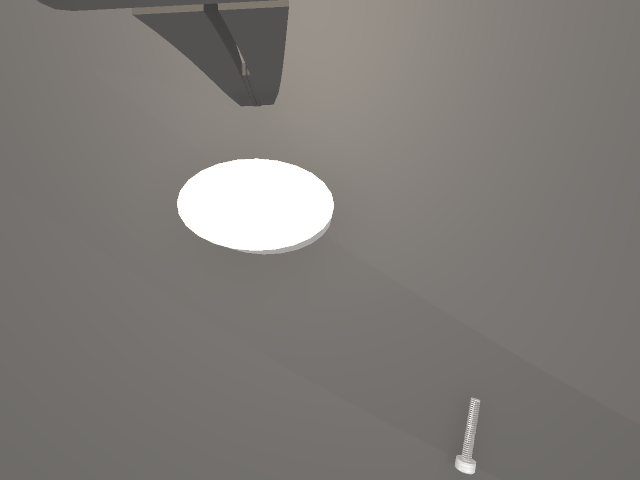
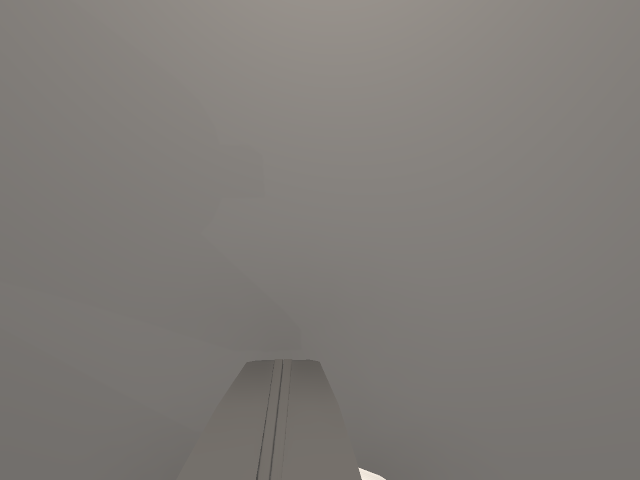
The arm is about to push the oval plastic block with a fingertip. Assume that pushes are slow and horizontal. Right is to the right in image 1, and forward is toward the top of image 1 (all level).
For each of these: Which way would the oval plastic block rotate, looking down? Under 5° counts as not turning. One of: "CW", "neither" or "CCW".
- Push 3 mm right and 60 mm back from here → neither
